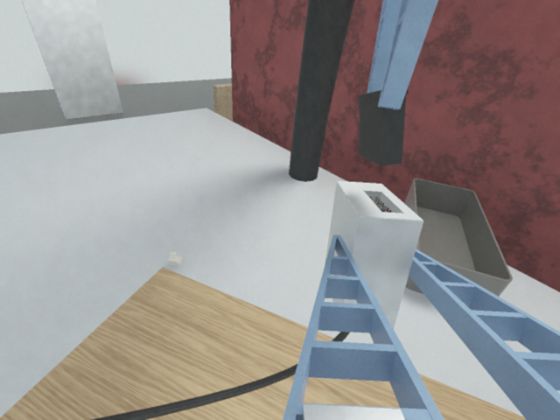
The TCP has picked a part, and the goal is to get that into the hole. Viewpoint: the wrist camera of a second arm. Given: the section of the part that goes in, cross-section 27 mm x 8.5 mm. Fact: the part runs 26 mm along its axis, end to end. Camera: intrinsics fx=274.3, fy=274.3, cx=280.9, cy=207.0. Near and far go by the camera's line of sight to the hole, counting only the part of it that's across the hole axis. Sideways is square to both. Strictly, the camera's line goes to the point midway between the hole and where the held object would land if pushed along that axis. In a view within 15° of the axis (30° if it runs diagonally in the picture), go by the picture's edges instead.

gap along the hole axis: 18.2 mm
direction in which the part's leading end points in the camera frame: [0.08, 0.94, 0.32]
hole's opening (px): [381, 200]
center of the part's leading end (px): [378, 159]
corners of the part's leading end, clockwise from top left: [358, 155], [377, 154], [402, 164], [379, 165]
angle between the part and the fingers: 14 degrees
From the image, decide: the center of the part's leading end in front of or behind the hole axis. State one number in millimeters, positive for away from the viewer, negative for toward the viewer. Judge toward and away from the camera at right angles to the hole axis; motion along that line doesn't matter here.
-2.2
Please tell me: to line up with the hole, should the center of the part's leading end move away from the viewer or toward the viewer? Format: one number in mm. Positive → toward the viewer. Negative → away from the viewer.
-2.2
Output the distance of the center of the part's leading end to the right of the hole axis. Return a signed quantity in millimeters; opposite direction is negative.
-4.8
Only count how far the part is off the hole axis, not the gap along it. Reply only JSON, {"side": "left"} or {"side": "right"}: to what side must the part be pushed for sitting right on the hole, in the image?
{"side": "right"}
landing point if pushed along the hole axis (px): [370, 200]
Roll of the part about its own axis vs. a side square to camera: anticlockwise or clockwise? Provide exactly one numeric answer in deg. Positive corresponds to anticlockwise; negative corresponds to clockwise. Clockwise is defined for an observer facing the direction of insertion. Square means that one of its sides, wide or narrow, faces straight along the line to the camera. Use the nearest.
+19
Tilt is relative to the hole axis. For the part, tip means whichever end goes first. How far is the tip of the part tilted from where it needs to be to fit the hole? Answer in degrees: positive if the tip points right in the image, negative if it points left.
+9°
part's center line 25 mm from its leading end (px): [380, 94]
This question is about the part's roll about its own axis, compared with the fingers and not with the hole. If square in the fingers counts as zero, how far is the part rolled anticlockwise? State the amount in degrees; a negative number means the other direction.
+8
